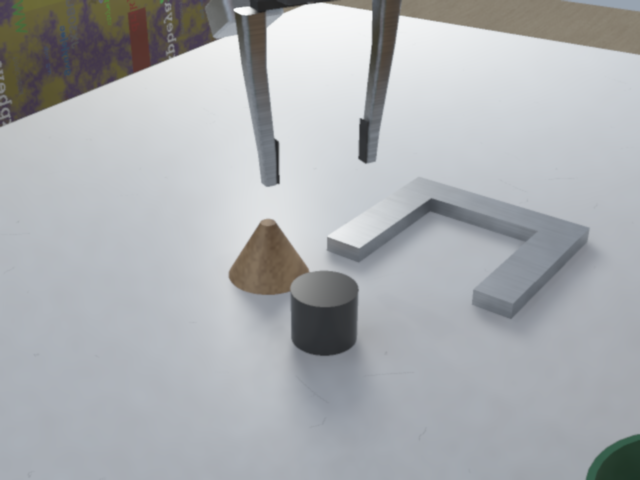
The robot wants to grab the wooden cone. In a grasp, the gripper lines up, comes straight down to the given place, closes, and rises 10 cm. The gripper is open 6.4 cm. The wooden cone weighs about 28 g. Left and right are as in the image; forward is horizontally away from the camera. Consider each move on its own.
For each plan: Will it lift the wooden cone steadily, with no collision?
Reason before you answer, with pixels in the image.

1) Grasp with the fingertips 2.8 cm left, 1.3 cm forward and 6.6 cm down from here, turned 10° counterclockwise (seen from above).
Open fingertips: (243, 264) and (315, 236)
Their height above the table: 2.5 cm
Way in: clear.
The fingers overlap it by 1.0 cm from their tips.
They meet a corner or a slope.
That's too steep for friction to hold.
Answer: No.

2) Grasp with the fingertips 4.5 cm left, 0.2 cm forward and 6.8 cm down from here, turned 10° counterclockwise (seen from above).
Open fingertips: (216, 274) and (291, 244)
Their height above the table: 2.4 cm
Way in: a finger hits the wooden cone at (287, 238).
Answer: No.
